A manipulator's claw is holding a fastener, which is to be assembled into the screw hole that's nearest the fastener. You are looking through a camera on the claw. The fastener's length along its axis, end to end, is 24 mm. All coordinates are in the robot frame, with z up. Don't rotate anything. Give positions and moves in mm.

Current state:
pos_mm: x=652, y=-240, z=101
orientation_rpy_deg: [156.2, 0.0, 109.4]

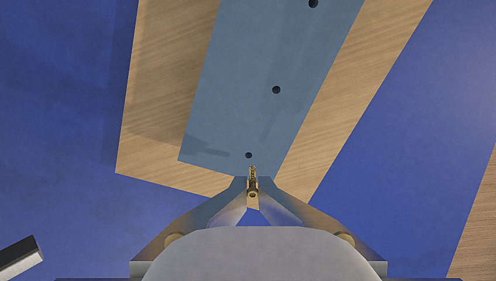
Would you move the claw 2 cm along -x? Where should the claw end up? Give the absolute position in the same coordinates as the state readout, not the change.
x=632, y=-240, z=101
